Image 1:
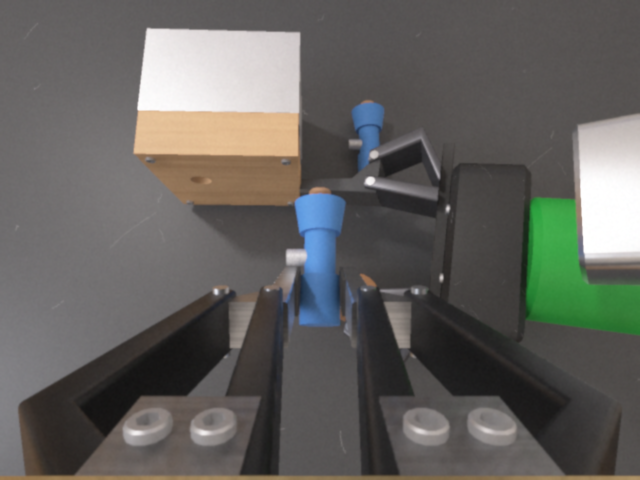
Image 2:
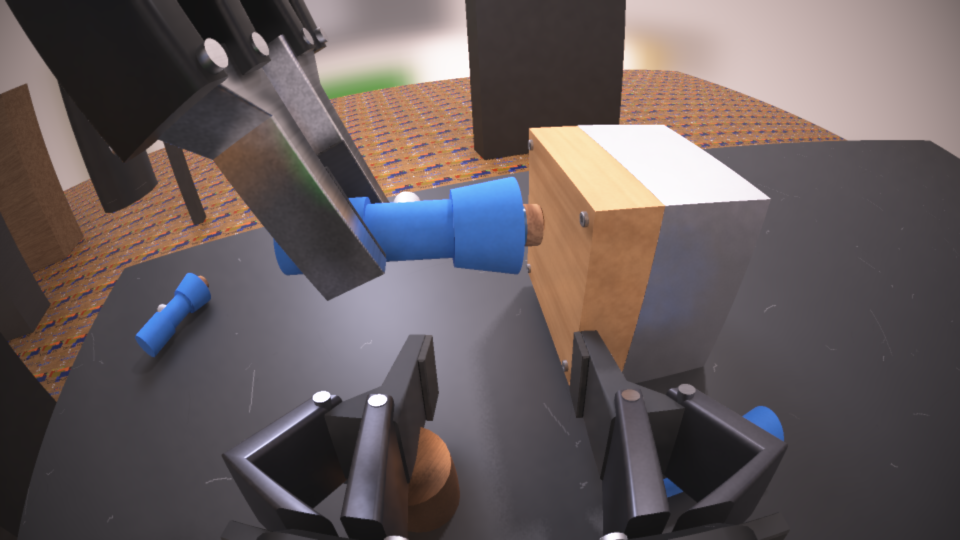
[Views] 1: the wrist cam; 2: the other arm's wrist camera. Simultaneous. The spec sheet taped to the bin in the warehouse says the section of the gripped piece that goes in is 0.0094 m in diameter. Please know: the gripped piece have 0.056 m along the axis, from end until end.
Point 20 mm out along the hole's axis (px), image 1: x=198, y=217
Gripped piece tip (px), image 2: x=538, y=224
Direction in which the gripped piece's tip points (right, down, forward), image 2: [0.99, -0.06, 0.11]
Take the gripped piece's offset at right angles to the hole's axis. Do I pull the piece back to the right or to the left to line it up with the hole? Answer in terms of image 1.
left
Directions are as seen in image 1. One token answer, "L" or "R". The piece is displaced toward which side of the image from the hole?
R
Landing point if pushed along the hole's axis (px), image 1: x=320, y=152
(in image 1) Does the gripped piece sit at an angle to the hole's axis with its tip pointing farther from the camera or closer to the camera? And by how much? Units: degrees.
Farther, 4 degrees
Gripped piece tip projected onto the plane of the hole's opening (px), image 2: x=612, y=217
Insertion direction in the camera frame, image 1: [0.00, -0.98, 0.22]
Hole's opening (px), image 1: x=201, y=180
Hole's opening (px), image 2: x=541, y=219
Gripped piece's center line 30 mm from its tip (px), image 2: x=402, y=231
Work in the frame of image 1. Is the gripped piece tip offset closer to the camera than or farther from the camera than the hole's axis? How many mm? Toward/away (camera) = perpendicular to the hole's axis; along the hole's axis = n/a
Closer, 43.7 mm
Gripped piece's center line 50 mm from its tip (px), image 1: x=319, y=308
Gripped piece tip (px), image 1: x=320, y=191
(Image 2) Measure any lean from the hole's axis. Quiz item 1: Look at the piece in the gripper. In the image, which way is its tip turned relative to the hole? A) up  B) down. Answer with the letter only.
B
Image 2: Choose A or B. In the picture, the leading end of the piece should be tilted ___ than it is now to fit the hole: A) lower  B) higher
B
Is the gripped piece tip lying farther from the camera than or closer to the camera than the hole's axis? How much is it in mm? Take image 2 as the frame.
Closer, 70.9 mm
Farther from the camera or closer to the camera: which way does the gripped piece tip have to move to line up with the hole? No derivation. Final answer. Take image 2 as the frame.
Farther
